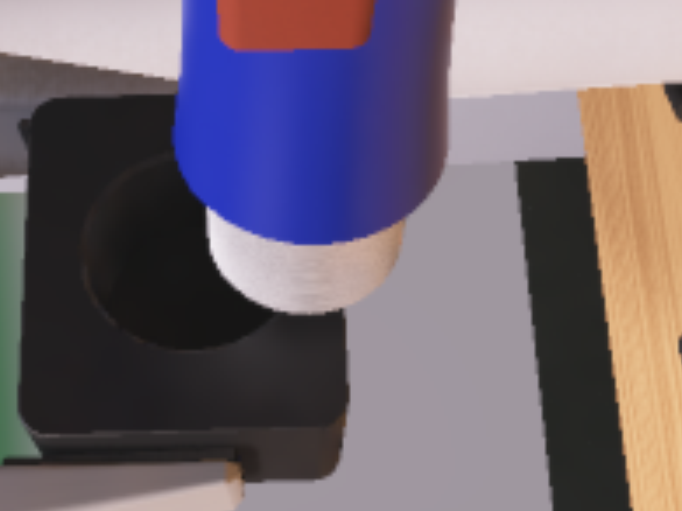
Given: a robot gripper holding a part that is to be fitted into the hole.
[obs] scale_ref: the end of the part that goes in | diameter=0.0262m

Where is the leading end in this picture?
(305, 236)
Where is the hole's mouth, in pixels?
(193, 248)
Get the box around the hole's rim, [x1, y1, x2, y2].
[85, 154, 300, 347]
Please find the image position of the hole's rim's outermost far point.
(189, 154)
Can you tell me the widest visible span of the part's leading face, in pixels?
182 px
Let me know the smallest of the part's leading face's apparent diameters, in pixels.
148 px
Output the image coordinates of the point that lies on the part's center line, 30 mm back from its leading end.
(314, 73)
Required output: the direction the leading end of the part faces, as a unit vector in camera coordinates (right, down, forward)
[0.00, 0.43, 0.90]
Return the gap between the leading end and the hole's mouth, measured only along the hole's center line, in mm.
1.8 mm
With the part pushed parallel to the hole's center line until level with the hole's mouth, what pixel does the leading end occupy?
(304, 243)
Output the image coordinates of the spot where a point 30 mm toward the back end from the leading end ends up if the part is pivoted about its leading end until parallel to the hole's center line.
(310, 101)
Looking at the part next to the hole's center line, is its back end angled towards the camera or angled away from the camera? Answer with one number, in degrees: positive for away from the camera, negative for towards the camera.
+7
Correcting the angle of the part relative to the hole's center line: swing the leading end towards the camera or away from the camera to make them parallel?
away
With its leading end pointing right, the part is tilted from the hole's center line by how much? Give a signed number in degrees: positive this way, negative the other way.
-1
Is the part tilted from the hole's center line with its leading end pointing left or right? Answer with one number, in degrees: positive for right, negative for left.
-1
